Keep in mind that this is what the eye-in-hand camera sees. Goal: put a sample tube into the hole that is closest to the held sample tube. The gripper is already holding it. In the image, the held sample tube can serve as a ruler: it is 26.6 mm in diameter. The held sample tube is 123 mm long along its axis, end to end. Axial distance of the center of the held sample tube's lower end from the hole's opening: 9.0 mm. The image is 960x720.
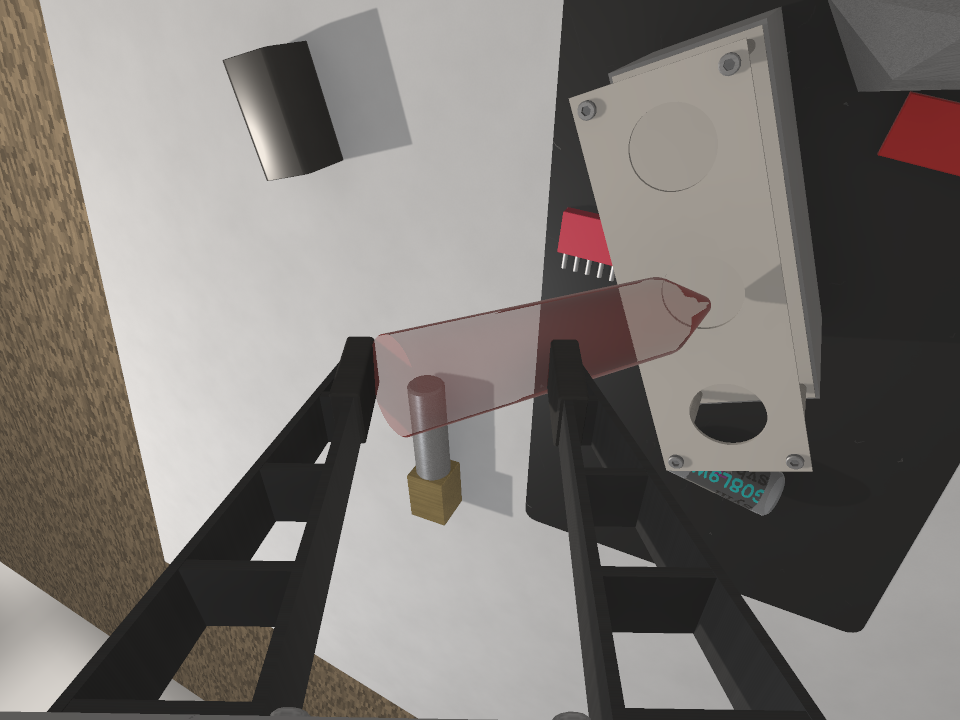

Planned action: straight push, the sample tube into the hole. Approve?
Not yet. Tilt the sample tube's back end 30° right and 2° farther from the camera, pivoting on its tip. Move the sample tube 2 mm left. Then push it straight in.
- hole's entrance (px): (702, 293)
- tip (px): (703, 304)
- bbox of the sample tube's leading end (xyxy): [695, 295, 711, 314]
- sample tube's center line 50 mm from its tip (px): (602, 331)
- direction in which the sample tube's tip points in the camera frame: [0.82, -0.22, 0.53]
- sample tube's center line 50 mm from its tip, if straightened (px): (676, 375)
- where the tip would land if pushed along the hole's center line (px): (706, 294)
